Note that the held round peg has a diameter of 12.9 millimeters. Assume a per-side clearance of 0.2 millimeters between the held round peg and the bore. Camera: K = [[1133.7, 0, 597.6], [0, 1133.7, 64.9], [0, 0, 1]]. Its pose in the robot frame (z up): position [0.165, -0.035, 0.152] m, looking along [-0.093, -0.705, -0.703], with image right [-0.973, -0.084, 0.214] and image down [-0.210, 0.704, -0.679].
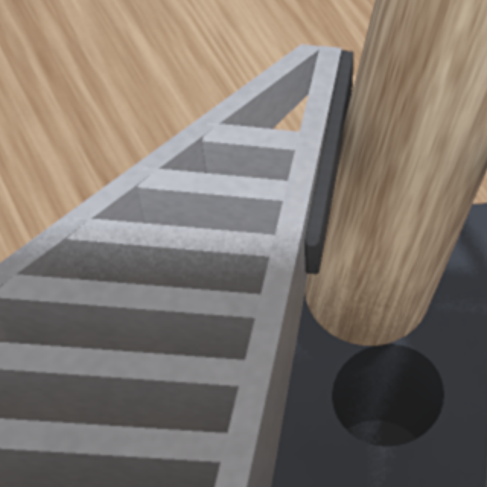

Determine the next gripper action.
Swing the held round peg's top 6 degrees to the left and 3 degrees away from the viewer, pivoting on its lower end. Move the held round peg 4.0 mm to the right and 1.1 mm away from the viewer. Then push it straight in.
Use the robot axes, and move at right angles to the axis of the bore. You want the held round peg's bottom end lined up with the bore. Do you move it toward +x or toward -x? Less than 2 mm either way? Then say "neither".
-x
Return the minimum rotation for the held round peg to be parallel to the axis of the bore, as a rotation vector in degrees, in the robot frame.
[3, 6, 0]
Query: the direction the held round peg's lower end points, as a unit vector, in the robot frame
[0.10, -0.05, -0.99]
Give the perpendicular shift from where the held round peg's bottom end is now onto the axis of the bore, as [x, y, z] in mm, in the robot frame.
[-3.9, -1.4, 0.0]
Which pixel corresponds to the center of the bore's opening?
x=388, y=393
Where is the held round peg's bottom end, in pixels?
x=368, y=287
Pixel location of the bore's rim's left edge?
x=332, y=387
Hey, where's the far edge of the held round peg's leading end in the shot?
x=377, y=234
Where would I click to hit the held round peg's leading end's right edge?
x=430, y=297
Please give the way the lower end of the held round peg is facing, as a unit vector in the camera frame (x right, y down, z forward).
[-0.31, 0.62, 0.72]
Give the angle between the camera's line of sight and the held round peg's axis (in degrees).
29
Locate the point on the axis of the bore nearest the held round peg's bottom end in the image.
x=408, y=283
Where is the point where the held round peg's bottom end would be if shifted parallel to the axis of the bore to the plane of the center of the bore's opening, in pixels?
x=353, y=398
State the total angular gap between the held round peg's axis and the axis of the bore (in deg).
6
